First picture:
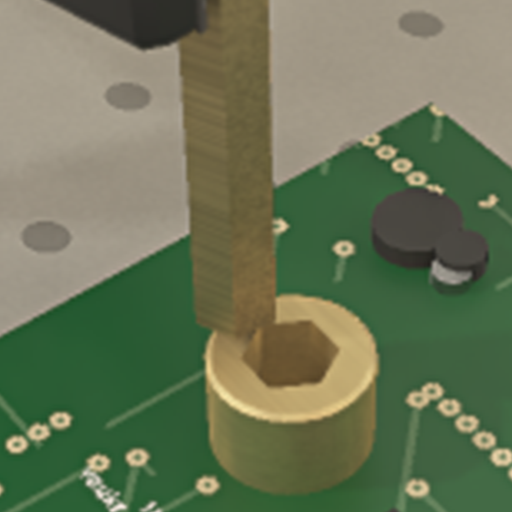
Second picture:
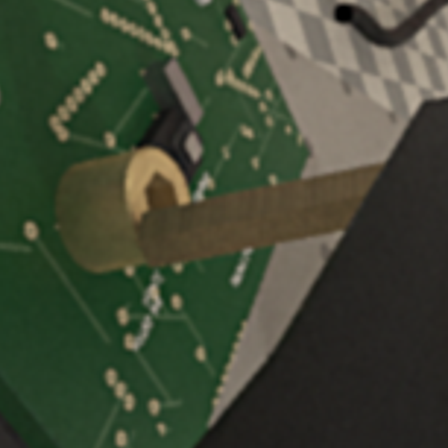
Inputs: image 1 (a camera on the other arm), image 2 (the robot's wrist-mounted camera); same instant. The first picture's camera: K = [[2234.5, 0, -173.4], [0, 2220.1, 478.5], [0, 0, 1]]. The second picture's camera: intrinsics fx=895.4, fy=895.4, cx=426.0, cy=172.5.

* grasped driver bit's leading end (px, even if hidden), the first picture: [236, 309]
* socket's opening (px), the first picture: [290, 353]
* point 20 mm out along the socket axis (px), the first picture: [287, 161]
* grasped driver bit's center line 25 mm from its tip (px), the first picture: [225, 61]
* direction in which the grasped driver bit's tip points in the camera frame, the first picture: [0.17, 0.62, 0.77]
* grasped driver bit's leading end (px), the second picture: [152, 239]
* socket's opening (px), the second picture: [163, 202]
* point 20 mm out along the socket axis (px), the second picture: [327, 167]
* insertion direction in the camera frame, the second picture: [-0.95, 0.19, 0.25]
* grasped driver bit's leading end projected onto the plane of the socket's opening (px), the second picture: [148, 240]
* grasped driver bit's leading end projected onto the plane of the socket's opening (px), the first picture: [236, 313]
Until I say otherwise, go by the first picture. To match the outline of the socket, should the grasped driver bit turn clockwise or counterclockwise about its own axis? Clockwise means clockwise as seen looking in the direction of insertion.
clockwise
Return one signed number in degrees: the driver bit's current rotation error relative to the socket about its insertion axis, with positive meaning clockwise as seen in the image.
-23
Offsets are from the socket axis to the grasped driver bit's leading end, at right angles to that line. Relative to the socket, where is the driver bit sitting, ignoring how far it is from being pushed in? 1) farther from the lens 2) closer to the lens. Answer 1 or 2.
1
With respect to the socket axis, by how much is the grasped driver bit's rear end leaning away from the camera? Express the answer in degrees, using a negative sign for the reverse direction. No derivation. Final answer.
0
